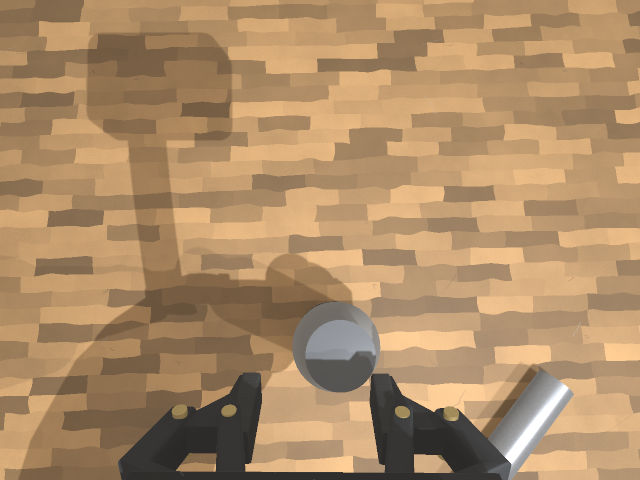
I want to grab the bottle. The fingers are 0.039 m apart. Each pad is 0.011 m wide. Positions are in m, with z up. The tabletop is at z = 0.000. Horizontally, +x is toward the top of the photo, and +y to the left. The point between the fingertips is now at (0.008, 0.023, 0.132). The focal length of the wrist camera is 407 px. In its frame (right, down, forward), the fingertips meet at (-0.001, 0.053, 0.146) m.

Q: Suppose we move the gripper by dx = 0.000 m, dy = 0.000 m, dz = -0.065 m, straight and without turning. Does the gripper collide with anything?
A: Yes

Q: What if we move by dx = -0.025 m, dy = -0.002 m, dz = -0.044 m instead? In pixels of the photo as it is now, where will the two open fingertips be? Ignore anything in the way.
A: (276, 423) and (362, 424)

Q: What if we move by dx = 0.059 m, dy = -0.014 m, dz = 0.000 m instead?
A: (300, 226) and (402, 227)
